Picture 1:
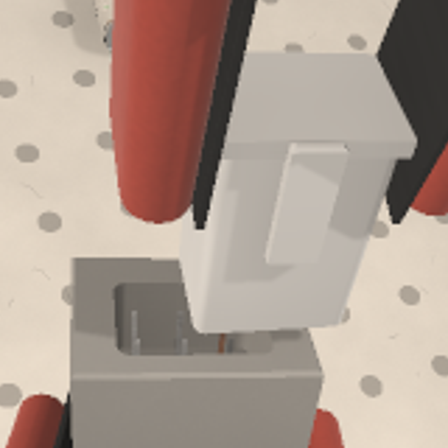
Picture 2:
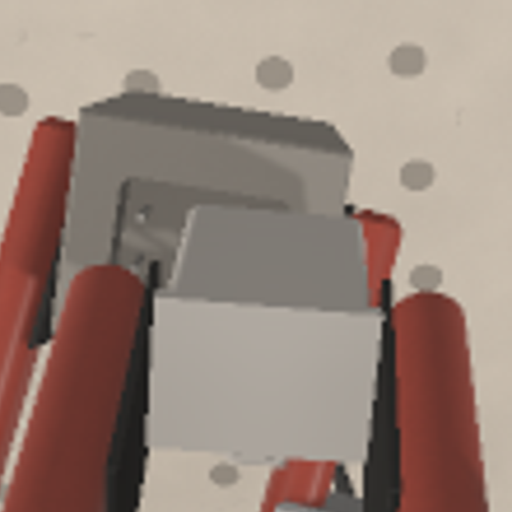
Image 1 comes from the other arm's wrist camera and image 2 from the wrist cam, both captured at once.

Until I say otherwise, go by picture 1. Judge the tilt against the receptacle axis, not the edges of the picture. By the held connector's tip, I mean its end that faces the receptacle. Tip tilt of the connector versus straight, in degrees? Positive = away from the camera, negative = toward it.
+11°
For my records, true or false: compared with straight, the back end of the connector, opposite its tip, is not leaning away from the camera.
True
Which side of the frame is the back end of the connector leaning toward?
Right
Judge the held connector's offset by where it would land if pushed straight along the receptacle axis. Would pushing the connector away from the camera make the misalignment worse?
Yes
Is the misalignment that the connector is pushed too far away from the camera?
Yes
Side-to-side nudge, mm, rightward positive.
-8 mm
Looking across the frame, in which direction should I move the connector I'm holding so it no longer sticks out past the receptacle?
To the left.
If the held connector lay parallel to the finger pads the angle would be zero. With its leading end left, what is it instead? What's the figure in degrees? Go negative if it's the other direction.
0
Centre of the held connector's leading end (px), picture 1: (258, 288)
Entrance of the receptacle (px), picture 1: (191, 317)
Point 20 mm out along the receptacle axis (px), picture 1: (203, 175)
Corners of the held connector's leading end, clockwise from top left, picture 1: (177, 250), (315, 245), (343, 327), (194, 336)
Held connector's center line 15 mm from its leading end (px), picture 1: (278, 196)
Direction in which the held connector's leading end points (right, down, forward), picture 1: [-0.14, 0.59, 0.79]
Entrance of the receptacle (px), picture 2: (199, 255)
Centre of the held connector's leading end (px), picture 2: (272, 272)
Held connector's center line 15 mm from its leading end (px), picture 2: (267, 326)
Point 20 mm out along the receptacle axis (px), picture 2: (188, 286)
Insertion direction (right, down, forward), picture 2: [-0.07, -0.17, 0.98]
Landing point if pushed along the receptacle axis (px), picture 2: (272, 266)
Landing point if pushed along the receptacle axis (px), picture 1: (254, 317)
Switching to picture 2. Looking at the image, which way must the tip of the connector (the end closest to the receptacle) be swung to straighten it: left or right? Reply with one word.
left
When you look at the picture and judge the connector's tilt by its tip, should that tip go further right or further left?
The tip should go further left.
